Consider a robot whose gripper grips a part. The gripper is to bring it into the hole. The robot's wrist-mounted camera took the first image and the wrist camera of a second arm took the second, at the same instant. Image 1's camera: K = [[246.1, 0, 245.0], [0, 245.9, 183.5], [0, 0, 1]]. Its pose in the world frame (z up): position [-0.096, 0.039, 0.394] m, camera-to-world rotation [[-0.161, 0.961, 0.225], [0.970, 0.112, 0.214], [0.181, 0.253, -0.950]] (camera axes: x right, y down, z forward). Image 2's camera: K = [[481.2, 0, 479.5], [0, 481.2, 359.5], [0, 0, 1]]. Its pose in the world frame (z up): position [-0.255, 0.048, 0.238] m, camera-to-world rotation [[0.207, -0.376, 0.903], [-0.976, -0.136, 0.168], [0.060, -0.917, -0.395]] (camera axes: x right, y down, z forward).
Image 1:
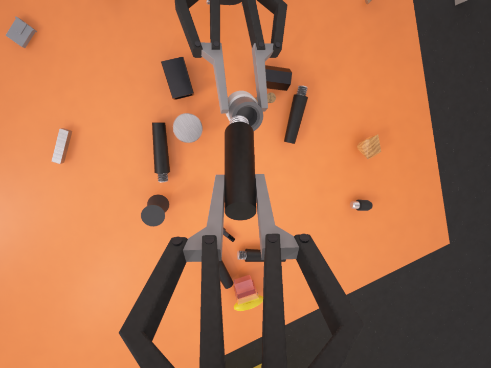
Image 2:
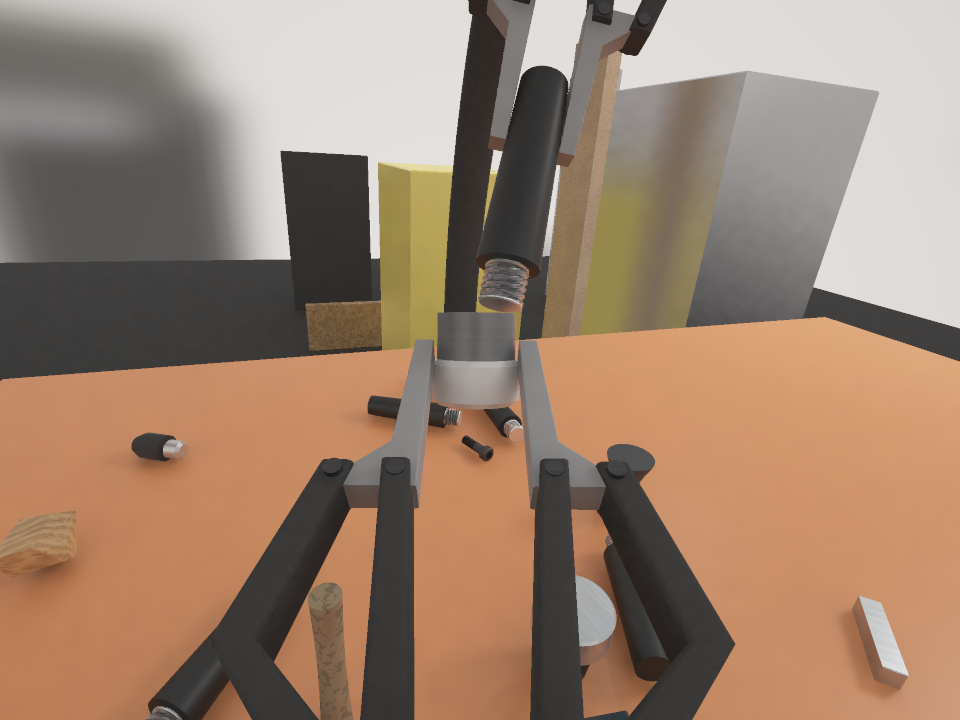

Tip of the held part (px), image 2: [499, 305]
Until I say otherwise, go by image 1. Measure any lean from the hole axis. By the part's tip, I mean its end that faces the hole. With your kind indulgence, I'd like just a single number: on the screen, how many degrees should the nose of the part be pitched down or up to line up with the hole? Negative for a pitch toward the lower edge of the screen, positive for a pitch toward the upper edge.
-14°
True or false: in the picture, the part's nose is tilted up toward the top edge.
True
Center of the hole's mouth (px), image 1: [247, 117]
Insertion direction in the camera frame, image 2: [-0.01, 1.00, 0.07]
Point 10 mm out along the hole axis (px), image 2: [477, 283]
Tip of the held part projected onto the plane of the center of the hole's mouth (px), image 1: [238, 122]
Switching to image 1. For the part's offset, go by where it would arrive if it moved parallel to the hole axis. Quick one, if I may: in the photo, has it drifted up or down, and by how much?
Down, 3 mm
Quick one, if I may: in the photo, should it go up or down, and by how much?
Up, 3 mm
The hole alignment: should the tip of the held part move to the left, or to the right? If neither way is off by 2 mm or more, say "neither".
Right
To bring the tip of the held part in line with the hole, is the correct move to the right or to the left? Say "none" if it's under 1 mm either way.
Right
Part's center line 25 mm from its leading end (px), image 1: [239, 142]
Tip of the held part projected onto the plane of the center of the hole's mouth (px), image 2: [499, 313]
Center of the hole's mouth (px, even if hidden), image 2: [476, 313]
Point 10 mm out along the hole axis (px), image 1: [250, 122]
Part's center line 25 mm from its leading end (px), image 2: [513, 238]
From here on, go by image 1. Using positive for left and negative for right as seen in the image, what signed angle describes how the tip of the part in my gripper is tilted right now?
-11°
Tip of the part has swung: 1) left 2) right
2
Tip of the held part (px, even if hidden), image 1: [239, 123]
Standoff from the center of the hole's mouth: 3 mm
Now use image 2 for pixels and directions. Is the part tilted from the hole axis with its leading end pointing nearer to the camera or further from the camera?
Nearer
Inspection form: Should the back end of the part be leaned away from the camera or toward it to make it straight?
The back end should be leaned 15° toward the camera.
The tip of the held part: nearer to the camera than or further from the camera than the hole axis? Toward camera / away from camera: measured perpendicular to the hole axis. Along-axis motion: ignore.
Further
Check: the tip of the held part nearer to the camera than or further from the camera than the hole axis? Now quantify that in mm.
3 mm further
